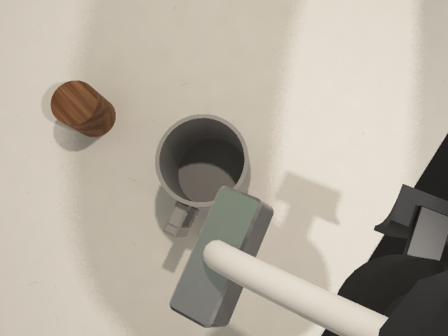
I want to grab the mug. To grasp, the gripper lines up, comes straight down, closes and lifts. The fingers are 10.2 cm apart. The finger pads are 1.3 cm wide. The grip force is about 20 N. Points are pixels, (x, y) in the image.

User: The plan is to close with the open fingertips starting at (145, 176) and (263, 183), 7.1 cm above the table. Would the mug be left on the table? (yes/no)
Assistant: no
